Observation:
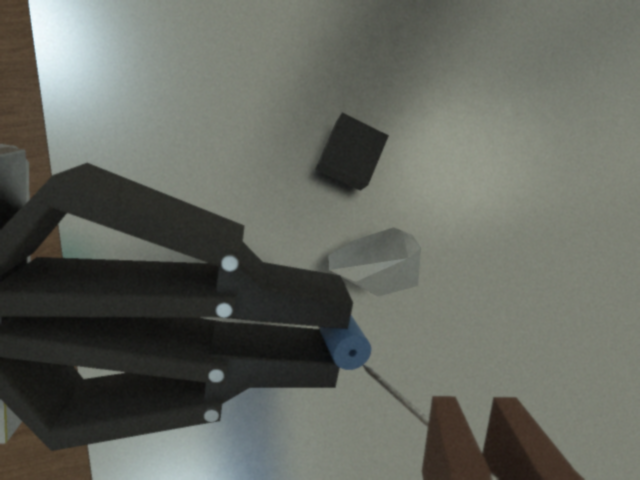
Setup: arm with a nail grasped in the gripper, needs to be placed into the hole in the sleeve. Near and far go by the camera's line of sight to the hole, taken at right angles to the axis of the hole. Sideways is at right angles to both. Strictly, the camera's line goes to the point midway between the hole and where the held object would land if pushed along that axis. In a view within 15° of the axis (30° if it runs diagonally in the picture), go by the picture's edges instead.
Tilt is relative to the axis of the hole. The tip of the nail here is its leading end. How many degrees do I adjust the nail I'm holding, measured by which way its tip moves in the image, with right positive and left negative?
15°
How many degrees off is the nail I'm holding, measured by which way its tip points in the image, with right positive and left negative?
-15°
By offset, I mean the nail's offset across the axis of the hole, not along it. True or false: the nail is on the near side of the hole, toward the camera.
True
